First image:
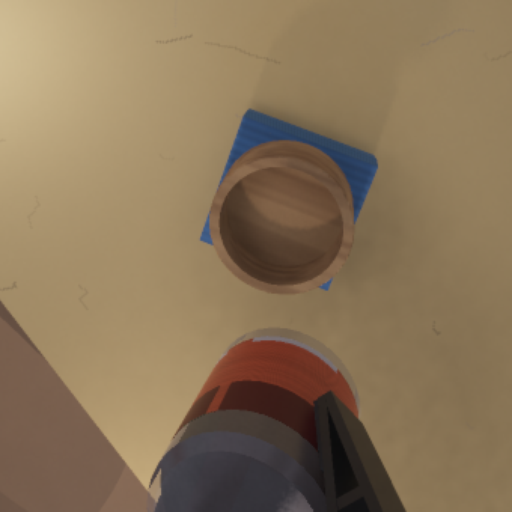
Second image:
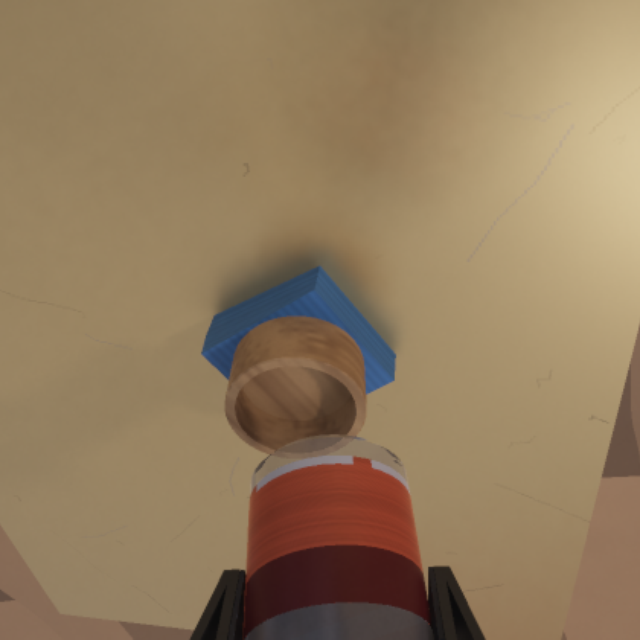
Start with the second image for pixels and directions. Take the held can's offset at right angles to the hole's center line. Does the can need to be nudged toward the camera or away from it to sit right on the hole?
Away from it
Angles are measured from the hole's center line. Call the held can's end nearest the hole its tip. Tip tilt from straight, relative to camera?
7° toward the camera.
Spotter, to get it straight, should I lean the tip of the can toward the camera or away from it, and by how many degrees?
Away from the camera, 7°
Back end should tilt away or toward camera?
toward
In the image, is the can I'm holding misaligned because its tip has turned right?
No
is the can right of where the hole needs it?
yes
